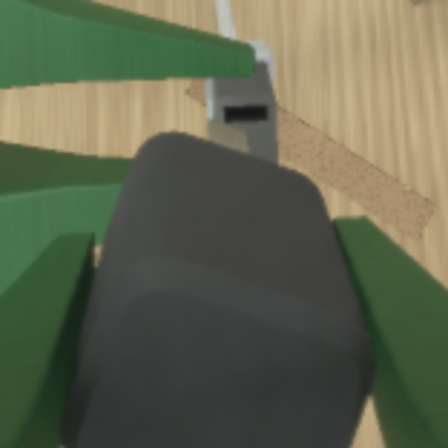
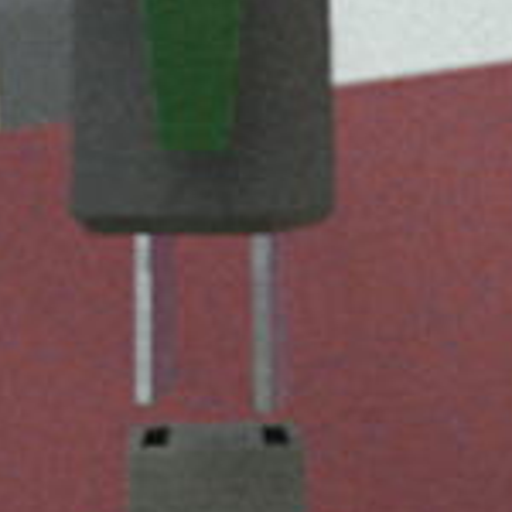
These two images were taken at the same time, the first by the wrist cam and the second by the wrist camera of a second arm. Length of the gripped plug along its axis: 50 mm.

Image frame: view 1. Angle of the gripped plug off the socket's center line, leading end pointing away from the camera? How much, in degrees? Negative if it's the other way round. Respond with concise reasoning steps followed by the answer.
Leading end at (211, 165)
50 mm back along its center line: (220, 413)
If it were straight, that would be at (219, 413)
The difference has a component of 0.1 px closer to the camera
At about 10.83 px/mm, that's 0.1 / 10.83 = 0.0 mm
Its rear end leans asin(0.0 / 50) = 0° that way
So: 0
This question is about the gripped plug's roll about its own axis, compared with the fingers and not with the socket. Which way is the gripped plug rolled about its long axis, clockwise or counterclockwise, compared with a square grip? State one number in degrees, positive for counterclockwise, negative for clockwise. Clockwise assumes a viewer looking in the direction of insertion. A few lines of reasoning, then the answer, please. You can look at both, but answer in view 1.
Across its leading end, its midline runs from (193, 159) to (230, 171)
Square in the fingers, that would run from (192, 166) to (231, 164)
So it's rolled about 22° clockwise
So: -22
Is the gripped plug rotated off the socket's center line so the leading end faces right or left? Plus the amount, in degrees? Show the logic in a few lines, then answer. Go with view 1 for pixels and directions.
Leading end at (211, 165)
50 mm back along its center line: (220, 413)
If it were straight, that would be at (219, 413)
The difference has a component of 0.3 px right
At about 10.84 px/mm, that's 0.3 / 10.84 = 0.0 mm
Its rear end leans asin(0.0 / 50) = 0° that way
So: 0°
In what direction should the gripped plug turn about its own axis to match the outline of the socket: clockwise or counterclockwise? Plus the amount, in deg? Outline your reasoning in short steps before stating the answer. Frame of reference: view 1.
Across its leading end, its midline runs from (193, 159) to (230, 171)
Matched to the socket, that would run from (192, 166) to (231, 164)
So it's rolled about 22° clockwise
So: counterclockwise, 22°
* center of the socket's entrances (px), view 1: (247, 151)
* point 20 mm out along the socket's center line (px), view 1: (256, 214)
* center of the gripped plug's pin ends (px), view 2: (213, 403)
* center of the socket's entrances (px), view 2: (215, 435)
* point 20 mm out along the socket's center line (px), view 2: (213, 245)
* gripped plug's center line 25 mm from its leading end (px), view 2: (210, 154)
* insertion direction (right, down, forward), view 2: [0.01, 0.99, -0.13]
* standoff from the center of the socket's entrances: 4.7 mm
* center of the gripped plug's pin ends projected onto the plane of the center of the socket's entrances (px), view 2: (213, 453)
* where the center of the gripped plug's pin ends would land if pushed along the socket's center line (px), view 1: (211, 152)
